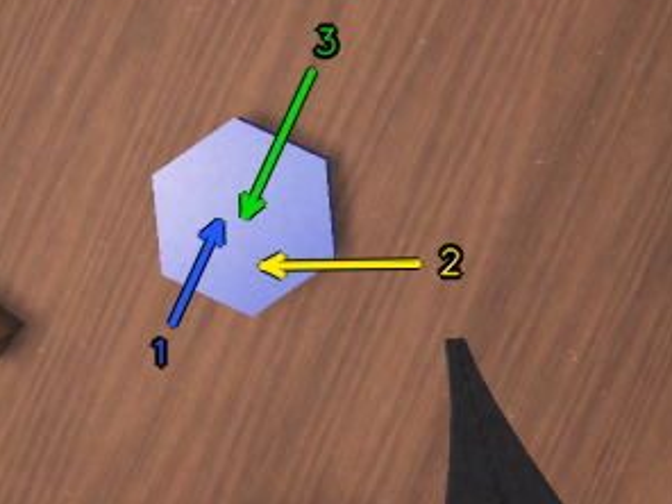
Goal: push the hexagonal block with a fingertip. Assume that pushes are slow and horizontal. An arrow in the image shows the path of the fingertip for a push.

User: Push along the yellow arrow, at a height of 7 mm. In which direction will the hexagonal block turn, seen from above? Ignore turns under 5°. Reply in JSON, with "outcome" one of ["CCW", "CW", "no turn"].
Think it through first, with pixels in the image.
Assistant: The push goes from (417, 263) to (263, 265).
In the image, it goes mostly left.
The center of mass is at (247, 214).
The push's line passes below the center of mass.
Pushing left, below the center of mass, turns it clockwise.
Answer: {"outcome": "CW"}
